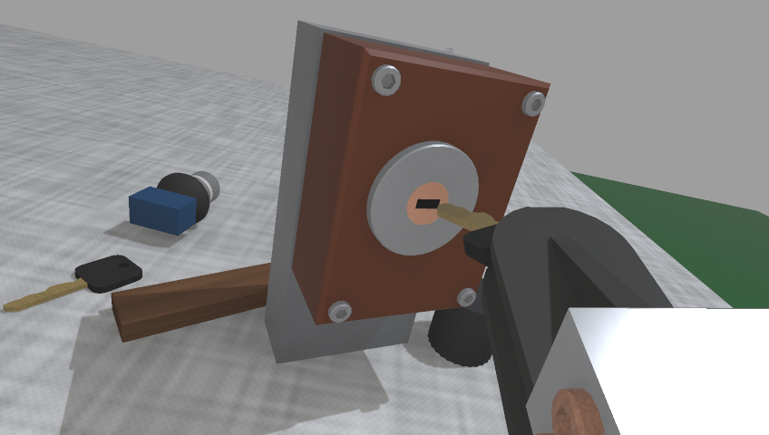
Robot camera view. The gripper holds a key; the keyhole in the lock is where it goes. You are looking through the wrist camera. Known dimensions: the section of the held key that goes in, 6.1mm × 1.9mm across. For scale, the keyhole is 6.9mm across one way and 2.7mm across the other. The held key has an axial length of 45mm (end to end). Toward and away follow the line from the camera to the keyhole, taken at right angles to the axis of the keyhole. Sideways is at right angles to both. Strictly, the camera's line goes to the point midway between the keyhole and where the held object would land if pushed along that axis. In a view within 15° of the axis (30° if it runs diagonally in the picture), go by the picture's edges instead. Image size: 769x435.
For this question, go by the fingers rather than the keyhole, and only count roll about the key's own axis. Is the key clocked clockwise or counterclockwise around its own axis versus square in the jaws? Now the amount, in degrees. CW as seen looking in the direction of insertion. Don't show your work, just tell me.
1 degree counterclockwise
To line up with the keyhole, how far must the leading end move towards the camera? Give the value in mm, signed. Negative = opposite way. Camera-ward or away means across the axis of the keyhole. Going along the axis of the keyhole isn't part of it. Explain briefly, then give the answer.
Leading end at [442, 207], keyhole at [427, 203]
Gap along the axis ≈ 1.8 mm
Pushed straight in, it lands at [439, 204]
Its miss has a component of 8.7 px farther from the camera
Scale that way ≈ 2.94 px/mm
Offset = 8.7 / 2.94 = 3.0 mm
Answer: 3.0
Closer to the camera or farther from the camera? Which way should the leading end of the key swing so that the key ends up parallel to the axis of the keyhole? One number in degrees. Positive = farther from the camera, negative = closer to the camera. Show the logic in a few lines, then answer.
Leading end at [442, 207]
20 mm back along its center line: [485, 224]
If it were straight, that would be at [489, 247]
The difference has a component of 15.8 px closer to the camera
At about 3.11 px/mm, that's 15.8 / 3.11 = 5.1 mm
Its tail end leans asin(5.1 / 20) = 15° that way, so its leading end points farther from the camera
Answer: -15
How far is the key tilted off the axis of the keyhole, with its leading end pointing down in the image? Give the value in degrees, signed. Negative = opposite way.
9
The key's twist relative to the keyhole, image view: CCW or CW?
CCW
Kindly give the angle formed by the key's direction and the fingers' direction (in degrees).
33
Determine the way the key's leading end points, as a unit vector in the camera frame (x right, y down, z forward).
[-0.32, -0.20, 0.92]
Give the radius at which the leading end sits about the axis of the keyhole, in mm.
3.4
